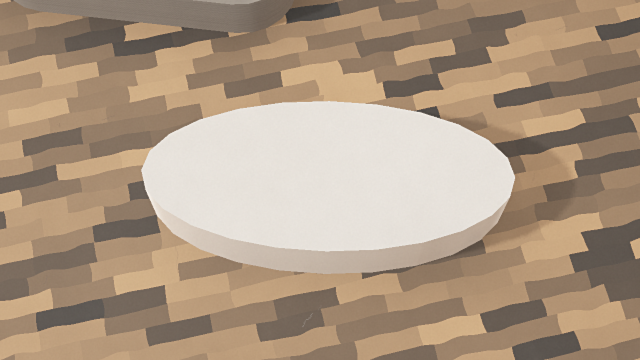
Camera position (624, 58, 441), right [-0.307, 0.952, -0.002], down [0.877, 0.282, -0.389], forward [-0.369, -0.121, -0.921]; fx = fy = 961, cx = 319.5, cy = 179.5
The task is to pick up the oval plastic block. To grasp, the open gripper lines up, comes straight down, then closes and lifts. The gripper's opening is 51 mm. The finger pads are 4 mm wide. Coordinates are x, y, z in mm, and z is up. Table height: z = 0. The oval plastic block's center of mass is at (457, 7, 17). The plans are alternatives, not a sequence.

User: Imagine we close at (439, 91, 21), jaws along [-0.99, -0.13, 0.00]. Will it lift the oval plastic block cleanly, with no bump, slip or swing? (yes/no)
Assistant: no

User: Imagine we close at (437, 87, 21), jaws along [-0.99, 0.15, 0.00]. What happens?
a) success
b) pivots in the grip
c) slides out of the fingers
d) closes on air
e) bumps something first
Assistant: c
